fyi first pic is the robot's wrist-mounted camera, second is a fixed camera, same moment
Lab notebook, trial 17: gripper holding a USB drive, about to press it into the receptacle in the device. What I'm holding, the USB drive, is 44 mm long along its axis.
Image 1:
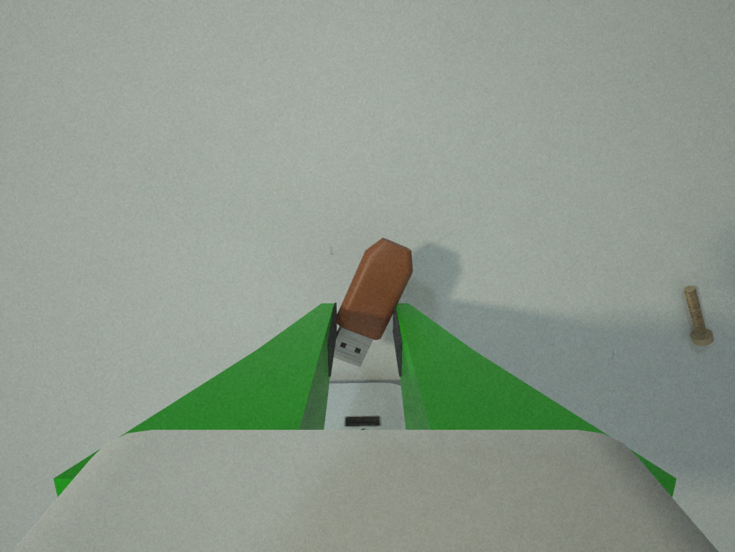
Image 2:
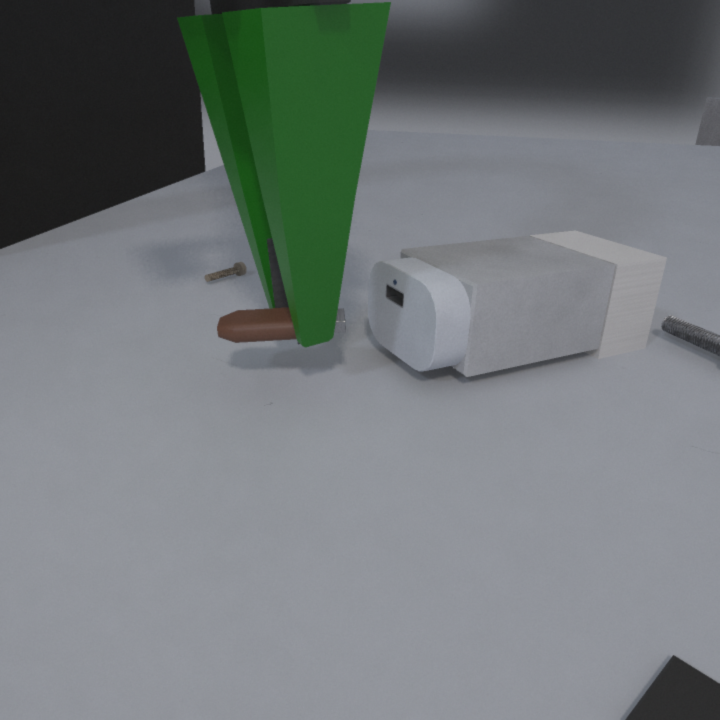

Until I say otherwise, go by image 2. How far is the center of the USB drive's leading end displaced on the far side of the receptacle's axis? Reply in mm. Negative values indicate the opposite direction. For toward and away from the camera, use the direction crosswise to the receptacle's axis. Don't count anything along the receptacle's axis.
-4.2
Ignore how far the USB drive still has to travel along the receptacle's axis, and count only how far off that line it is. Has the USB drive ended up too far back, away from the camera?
No
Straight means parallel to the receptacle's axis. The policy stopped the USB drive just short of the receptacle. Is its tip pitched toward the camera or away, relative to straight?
Its tip is pitched toward the camera.
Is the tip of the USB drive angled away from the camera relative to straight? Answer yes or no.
no
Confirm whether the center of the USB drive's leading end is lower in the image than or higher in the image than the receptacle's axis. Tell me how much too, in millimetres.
lower, 6.2 mm
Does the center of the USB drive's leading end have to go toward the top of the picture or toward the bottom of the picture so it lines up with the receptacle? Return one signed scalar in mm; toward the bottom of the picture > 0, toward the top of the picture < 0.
-6.2
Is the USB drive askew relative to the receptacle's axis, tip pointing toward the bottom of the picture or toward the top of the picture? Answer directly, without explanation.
down
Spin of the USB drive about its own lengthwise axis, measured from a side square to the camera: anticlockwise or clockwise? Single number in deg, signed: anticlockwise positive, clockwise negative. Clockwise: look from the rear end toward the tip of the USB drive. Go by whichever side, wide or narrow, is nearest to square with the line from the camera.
-23.3
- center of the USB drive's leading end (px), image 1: [344, 358]
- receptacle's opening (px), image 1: [362, 421]
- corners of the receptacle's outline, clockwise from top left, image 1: [345, 417], [379, 416], [380, 425], [345, 426]
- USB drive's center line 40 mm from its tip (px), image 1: [391, 256]
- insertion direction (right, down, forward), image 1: [0.00, 0.93, 0.38]
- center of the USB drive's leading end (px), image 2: [345, 320]
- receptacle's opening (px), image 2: [394, 295]
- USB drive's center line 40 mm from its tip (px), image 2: [232, 326]
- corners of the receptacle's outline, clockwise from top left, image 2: [386, 284], [403, 294], [402, 307], [386, 296]
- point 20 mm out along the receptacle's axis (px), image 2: [347, 302]
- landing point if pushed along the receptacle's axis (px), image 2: [402, 311]
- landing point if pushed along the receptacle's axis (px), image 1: [345, 414]
